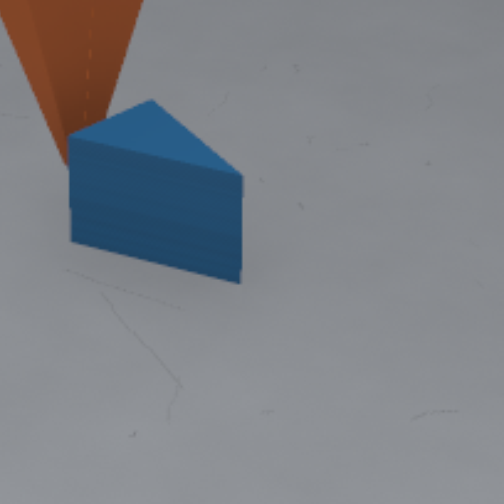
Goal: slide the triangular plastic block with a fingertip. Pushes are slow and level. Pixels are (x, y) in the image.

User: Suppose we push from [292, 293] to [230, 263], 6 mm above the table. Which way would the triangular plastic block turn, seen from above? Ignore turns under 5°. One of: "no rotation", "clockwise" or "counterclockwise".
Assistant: no rotation
